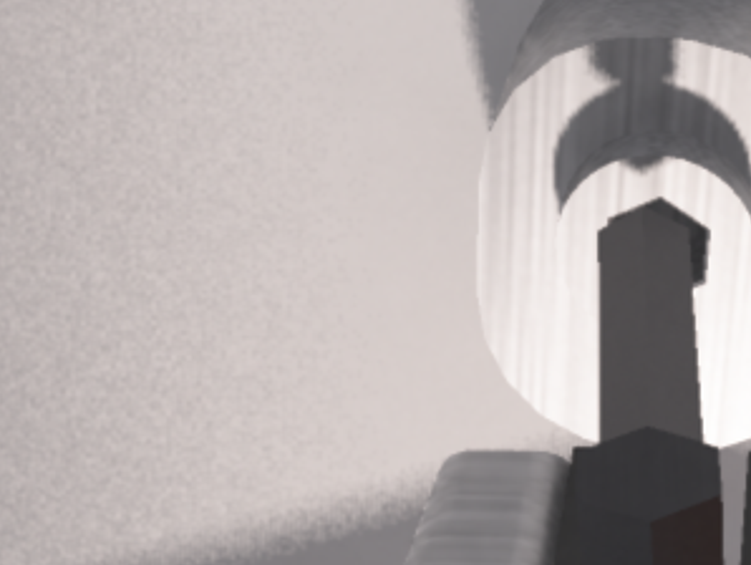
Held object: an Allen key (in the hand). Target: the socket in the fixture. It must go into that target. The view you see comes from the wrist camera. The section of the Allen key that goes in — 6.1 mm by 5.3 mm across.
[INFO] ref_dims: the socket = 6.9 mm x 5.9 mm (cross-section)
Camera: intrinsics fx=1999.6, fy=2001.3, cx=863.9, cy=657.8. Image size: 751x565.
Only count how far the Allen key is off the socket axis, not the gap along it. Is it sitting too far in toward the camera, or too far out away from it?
Too far in toward the camera
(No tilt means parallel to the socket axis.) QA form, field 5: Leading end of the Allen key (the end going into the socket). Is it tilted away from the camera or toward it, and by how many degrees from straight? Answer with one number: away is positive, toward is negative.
-3°
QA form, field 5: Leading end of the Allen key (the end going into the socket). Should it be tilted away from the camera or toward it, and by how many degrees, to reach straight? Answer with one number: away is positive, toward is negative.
3°
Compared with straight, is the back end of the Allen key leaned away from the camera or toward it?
Away from the camera
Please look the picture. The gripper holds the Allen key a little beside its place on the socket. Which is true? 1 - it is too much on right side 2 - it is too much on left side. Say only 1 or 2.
2
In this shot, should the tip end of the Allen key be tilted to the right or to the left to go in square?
It should be tilted to the right.
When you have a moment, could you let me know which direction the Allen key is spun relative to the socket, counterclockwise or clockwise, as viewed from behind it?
Counterclockwise
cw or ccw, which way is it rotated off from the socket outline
ccw
